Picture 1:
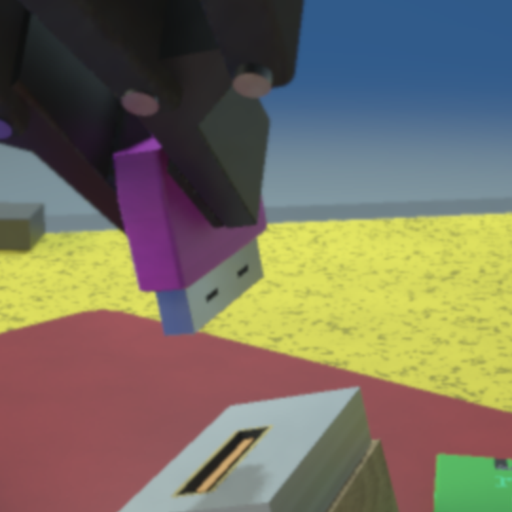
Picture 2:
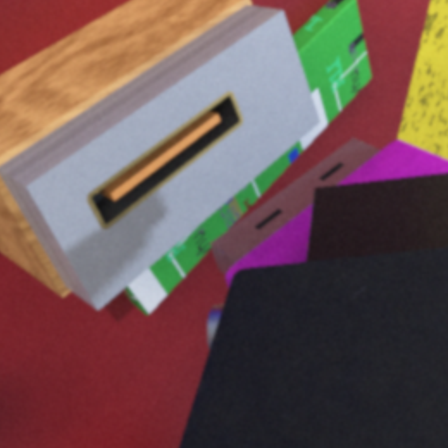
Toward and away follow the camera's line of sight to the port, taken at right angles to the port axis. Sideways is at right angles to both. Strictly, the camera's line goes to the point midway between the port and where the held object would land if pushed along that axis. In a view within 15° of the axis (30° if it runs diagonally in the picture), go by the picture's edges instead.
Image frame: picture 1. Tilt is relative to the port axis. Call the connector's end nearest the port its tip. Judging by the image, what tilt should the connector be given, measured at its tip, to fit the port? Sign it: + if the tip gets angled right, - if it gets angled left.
2.8°
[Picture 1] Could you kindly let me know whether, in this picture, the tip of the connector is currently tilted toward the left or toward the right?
The tip is tilted toward the left.
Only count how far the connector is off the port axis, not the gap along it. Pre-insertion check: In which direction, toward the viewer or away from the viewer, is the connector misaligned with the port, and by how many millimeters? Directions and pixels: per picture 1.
Away from the viewer, 2 mm
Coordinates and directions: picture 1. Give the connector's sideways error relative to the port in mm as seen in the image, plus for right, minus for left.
+5 mm
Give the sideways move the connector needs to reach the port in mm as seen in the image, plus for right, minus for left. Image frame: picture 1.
-5 mm
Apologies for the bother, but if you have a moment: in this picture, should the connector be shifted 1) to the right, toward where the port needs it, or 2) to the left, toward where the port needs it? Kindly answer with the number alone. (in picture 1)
2
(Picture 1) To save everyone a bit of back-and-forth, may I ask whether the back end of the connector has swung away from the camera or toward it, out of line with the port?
Toward
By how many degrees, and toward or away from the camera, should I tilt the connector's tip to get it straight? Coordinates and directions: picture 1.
5.1 degrees, toward the camera.
